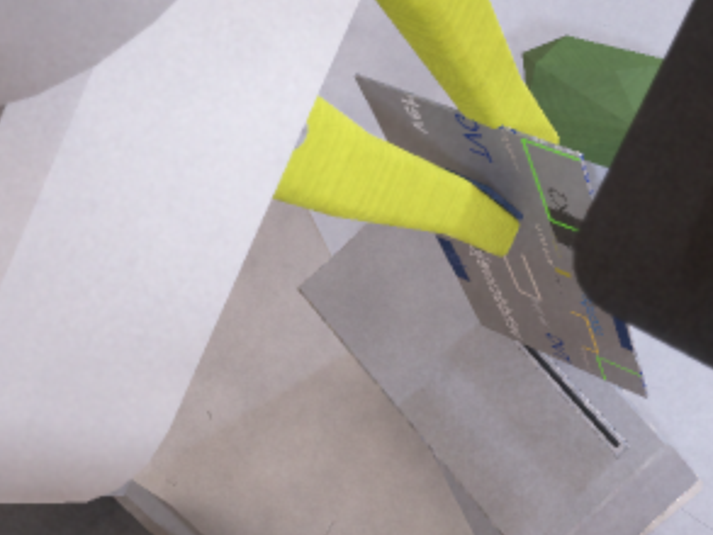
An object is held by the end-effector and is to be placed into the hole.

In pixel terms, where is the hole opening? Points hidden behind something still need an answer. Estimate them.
(553, 374)

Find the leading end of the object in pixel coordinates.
(562, 360)

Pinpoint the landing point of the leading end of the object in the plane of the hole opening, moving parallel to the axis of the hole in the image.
(566, 363)

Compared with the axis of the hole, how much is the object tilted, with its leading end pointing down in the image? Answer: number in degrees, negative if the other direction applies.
+15

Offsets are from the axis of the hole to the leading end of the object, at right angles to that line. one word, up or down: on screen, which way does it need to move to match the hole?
down

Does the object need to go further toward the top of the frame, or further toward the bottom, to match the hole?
Further toward the bottom

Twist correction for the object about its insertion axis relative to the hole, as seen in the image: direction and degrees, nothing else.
clockwise 21°

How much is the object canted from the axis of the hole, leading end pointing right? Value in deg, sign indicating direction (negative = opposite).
-3

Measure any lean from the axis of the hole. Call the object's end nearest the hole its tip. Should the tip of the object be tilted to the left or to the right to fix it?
The tip should be tilted to the right.
